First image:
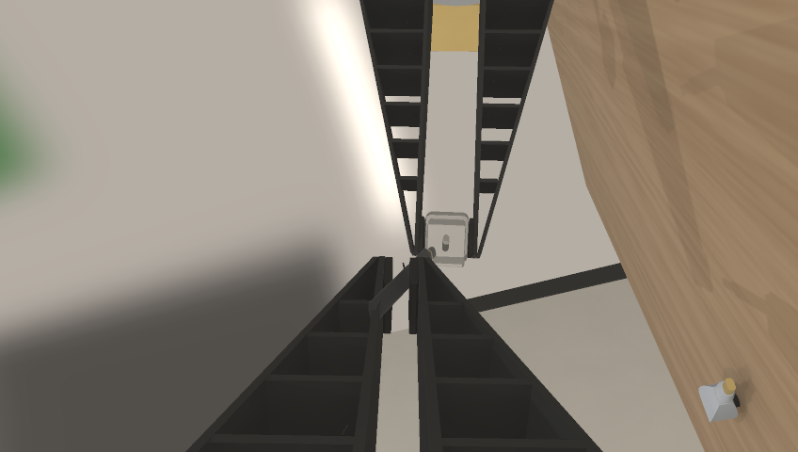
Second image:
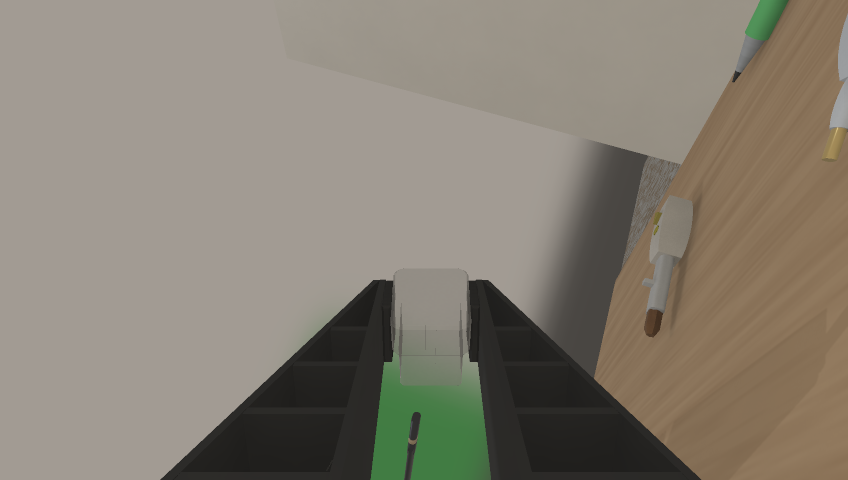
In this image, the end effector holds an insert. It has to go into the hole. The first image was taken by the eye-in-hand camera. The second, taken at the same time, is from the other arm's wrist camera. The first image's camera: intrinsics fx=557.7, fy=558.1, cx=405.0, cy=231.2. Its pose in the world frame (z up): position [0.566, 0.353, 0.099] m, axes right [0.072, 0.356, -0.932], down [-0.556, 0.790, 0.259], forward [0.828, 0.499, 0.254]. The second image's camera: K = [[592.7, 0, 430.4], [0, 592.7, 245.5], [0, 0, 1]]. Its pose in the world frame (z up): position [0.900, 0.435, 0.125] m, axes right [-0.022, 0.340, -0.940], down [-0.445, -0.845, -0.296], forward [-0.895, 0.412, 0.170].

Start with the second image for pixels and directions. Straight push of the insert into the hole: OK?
Not yet. Tilt the insert's tail end 6 deg to the right and 4 deg further from the camera, pivoting on its tip. Turn it 14 deg clockwise, as seen from its tail end. Shift the insert 4.2 mm to the right and 2.7 mm further from the camera. Then guide it straight in.
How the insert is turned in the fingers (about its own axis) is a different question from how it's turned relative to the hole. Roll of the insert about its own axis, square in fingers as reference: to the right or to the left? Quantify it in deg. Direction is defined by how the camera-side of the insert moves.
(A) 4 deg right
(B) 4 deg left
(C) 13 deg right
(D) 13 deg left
D
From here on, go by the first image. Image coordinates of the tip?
(432, 252)
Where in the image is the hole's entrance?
(445, 246)
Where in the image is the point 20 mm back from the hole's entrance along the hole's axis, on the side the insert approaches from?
(444, 258)
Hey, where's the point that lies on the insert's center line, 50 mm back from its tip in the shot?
(405, 279)
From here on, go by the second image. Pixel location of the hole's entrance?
(430, 359)
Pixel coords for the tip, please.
(416, 417)
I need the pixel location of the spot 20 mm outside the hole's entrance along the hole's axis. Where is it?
(430, 403)
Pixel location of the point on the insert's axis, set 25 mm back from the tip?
(409, 467)
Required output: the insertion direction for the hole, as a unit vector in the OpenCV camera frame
[0.00, -0.75, -0.66]
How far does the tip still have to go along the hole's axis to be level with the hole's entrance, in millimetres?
22.5 mm
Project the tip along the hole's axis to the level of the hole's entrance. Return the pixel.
(414, 368)
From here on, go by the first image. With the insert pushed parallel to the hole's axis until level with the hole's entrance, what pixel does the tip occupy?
(435, 238)
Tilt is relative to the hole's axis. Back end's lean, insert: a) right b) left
b
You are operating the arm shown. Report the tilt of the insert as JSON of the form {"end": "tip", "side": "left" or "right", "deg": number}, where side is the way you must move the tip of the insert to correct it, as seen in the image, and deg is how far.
{"end": "tip", "side": "left", "deg": 6}
